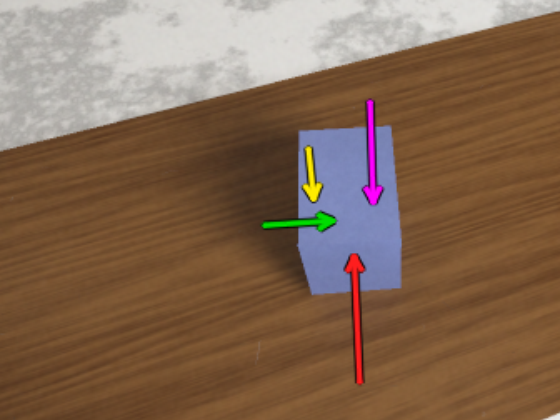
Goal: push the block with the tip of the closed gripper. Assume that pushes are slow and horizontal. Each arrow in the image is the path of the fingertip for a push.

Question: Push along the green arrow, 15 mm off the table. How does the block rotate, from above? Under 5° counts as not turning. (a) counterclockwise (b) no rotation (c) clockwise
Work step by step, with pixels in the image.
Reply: The push goes from (264, 225) to (332, 220).
In the image, it goes mostly right.
The center of mass is at (351, 211). Projected to the push's height, it's at (352, 219).
The push's line passes through the center of mass.
Pushing right, through the center of mass, slides it with almost no turn.
Answer: b
